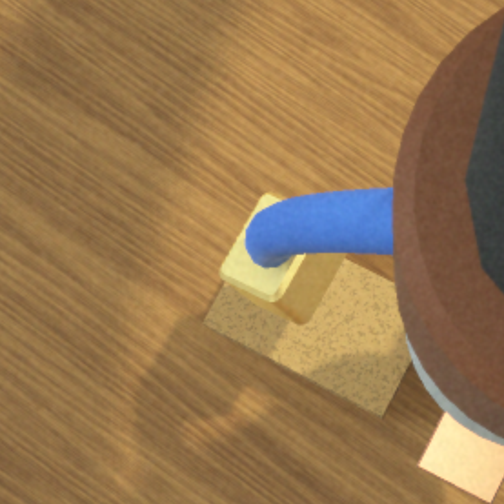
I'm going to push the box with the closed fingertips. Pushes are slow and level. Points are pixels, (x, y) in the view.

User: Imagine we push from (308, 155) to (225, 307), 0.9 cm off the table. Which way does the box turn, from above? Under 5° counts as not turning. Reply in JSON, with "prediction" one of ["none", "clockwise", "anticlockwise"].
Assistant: {"prediction": "anticlockwise"}
